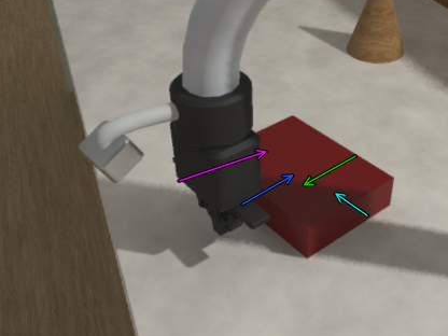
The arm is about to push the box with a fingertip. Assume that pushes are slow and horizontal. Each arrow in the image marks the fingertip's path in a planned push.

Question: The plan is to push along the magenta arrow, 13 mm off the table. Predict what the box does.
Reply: It slides, and turns clockwise by about 35° (seen from above).
